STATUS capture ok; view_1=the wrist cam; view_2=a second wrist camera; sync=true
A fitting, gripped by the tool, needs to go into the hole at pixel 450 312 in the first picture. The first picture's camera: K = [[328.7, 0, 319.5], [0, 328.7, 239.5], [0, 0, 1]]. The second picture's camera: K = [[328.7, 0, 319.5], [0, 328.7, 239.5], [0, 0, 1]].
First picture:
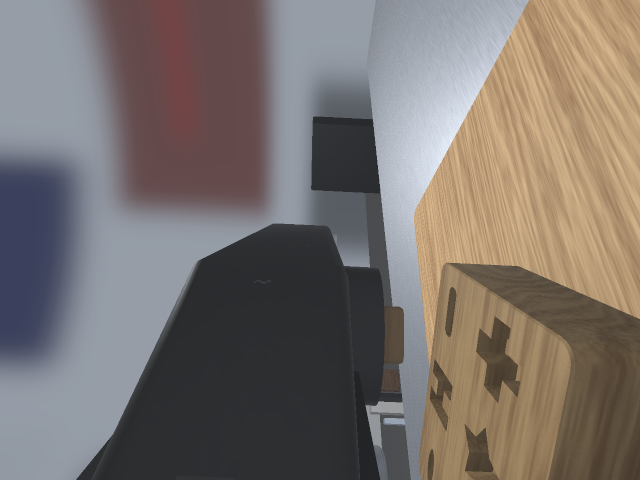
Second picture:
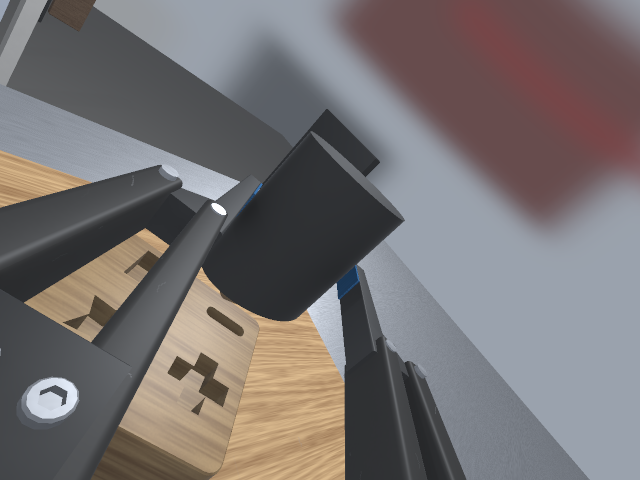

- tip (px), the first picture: [401, 334]
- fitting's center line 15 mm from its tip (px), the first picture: [367, 333]
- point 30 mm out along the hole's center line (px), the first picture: [387, 309]
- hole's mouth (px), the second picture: [225, 321]
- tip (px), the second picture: [240, 300]
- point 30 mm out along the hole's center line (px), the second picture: [259, 286]
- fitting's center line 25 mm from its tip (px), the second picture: [274, 266]
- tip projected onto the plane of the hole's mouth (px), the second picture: [208, 333]
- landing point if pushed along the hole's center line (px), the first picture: [462, 337]

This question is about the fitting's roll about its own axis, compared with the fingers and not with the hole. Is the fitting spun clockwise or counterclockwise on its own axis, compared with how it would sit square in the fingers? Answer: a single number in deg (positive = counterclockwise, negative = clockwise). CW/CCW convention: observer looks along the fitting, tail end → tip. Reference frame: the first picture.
21.3

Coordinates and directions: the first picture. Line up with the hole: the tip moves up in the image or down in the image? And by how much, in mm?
11.1 mm up

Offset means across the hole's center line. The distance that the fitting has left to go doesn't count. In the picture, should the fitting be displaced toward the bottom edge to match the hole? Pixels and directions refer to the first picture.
No

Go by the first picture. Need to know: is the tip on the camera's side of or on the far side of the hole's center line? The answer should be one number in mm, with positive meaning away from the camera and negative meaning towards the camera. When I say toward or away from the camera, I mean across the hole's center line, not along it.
-11.2

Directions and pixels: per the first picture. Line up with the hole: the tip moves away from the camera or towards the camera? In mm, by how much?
11.2 mm away

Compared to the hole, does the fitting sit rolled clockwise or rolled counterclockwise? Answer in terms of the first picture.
counterclockwise

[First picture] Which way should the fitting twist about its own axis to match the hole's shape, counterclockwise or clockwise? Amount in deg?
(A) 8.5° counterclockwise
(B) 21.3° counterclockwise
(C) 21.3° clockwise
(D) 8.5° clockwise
C

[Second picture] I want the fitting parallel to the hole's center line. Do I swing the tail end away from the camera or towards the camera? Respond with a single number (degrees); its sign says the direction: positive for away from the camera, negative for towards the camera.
0.3
